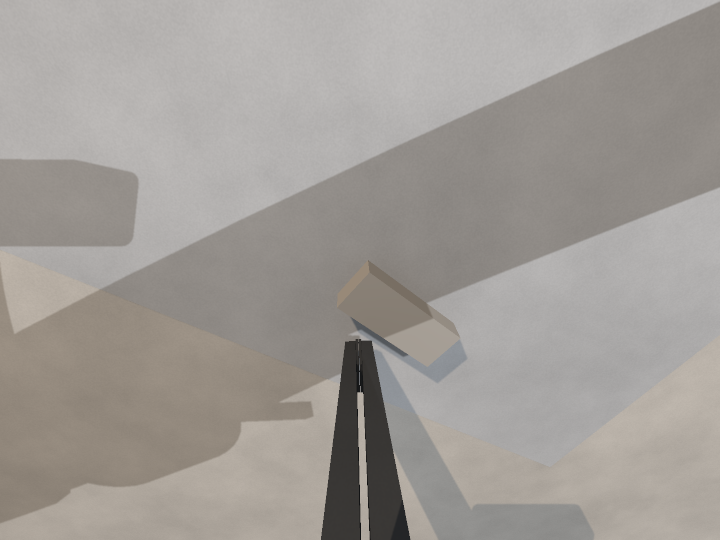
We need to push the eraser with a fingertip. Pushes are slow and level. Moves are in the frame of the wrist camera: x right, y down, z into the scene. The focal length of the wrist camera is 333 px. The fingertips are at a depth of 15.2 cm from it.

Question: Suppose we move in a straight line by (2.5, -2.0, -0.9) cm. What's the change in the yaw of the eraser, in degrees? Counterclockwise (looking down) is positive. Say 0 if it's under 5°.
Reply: 38
